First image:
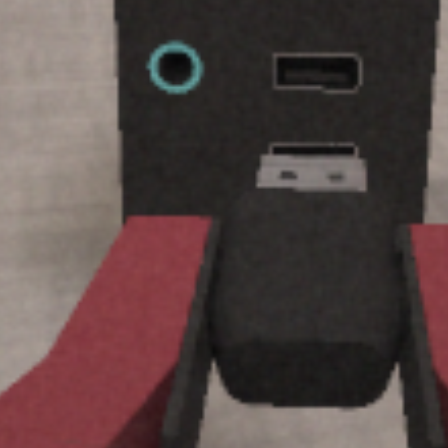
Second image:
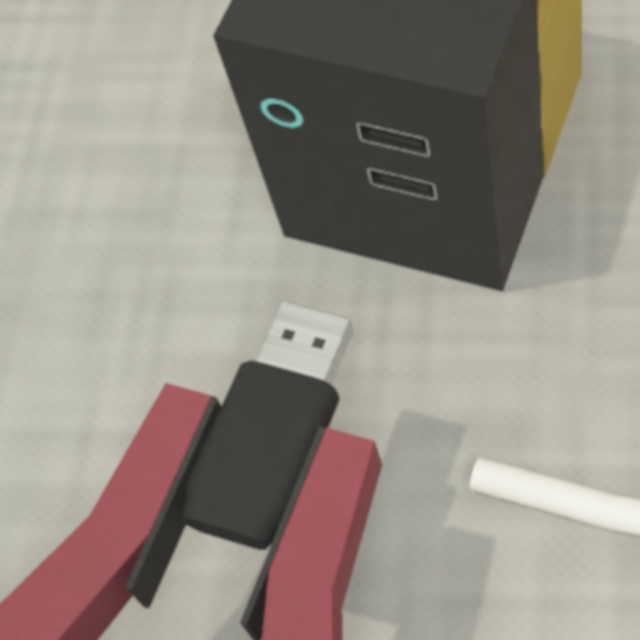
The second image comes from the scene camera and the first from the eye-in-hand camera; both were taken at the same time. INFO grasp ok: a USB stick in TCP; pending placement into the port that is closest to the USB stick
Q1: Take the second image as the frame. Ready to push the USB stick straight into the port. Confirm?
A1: Yes. It's lined up and straight, so push it straight in.
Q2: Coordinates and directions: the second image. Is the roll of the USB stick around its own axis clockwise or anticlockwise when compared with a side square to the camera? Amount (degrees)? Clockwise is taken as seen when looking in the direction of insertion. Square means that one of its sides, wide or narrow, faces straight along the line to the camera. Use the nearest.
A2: Anticlockwise, 19 degrees
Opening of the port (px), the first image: (316, 72)
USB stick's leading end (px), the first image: (312, 173)
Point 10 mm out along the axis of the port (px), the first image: (315, 95)
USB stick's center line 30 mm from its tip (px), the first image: (307, 314)
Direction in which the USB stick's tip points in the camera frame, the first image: [0.00, -0.33, 0.94]
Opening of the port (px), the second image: (393, 139)
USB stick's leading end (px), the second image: (318, 315)
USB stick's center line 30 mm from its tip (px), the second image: (247, 481)
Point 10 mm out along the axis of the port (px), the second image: (373, 185)
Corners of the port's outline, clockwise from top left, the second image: (358, 123), (425, 139), (428, 155), (361, 139)
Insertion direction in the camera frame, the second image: [0.29, -0.83, 0.48]
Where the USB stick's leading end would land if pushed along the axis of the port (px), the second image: (393, 140)
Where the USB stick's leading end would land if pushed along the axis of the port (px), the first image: (315, 73)
